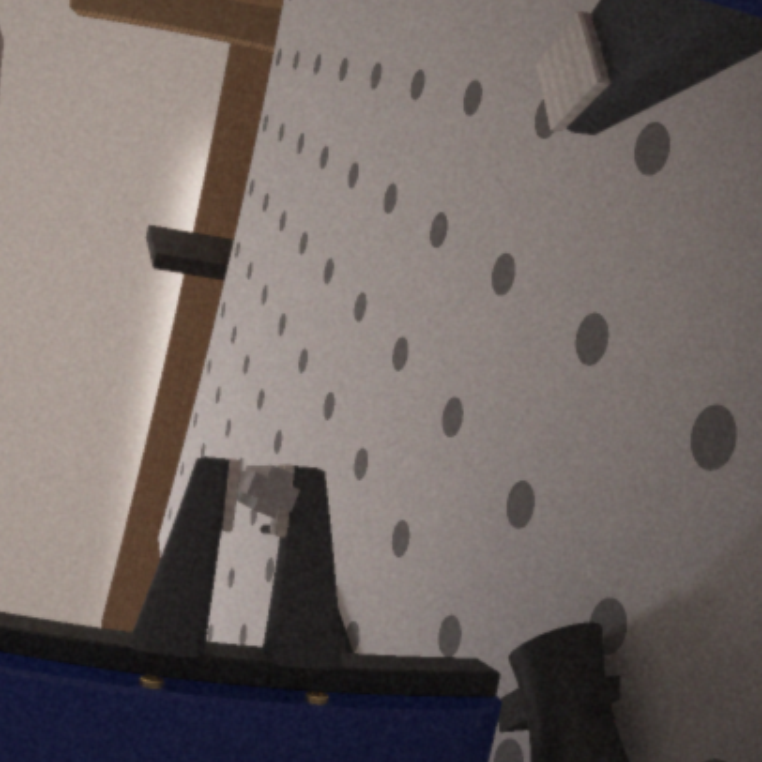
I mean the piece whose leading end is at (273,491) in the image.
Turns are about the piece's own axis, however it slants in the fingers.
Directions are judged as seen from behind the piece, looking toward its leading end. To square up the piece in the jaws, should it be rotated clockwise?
Yes
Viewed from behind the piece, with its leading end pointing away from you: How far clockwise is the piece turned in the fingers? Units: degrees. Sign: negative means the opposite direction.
-15.9
